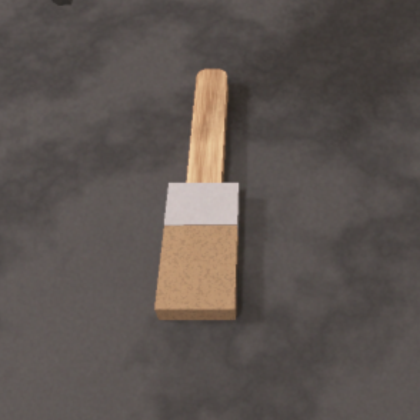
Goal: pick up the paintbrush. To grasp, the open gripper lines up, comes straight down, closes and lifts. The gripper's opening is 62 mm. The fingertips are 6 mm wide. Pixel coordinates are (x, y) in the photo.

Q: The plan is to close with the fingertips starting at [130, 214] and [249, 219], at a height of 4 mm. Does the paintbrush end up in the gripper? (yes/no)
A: yes
